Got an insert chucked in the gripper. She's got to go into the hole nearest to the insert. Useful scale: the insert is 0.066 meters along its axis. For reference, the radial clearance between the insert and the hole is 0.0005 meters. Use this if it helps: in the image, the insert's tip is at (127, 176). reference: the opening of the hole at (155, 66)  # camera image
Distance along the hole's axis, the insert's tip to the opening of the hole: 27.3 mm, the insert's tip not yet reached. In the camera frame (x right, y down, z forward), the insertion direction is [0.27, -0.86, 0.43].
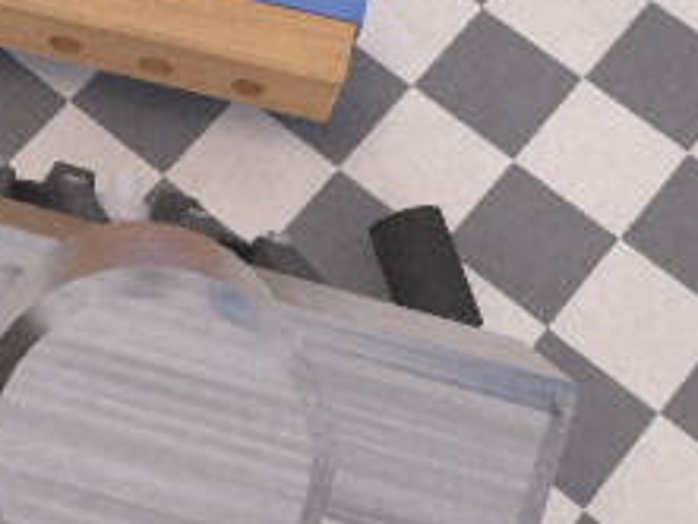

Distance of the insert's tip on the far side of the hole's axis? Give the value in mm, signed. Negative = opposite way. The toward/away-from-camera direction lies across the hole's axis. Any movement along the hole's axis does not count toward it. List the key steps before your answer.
Leading end at (127, 176), hole at (155, 66)
Gap along the axis ≈ 27.3 mm
Pushed straight in, it lands at (154, 69)
Its miss has a component of 3.4 px to the far side
Scale that way ≈ 2.03 px/mm
Offset = 3.4 / 2.03 = 1.7 mm
Final answer: +1.7
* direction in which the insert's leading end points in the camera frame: [0.27, -0.86, 0.43]
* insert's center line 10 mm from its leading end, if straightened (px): (117, 217)
